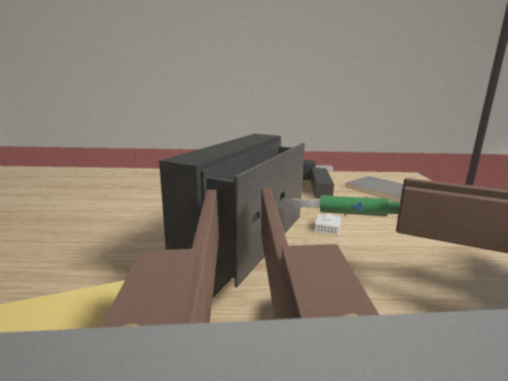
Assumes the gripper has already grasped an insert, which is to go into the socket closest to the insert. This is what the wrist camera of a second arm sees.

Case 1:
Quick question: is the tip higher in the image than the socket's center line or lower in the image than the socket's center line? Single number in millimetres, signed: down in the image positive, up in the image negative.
+3

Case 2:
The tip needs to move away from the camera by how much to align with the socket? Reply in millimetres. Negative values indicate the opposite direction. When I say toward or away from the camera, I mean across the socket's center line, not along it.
+3

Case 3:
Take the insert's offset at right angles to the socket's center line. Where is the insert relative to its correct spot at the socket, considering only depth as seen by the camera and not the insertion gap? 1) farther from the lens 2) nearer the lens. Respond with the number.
2

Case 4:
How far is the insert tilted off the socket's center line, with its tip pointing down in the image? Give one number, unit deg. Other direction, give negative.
+6

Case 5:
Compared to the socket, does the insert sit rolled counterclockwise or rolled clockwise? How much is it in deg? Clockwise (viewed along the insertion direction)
Hard to tell from this view: probably between 40° clockwise and 9° clockwise. A closer look or another angle would help.
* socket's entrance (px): (282, 196)
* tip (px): (291, 202)
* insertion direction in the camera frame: [-0.90, -0.15, 0.40]
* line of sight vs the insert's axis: 76°

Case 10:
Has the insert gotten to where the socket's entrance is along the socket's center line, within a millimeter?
no
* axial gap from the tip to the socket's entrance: 7 mm
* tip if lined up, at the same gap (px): (293, 198)
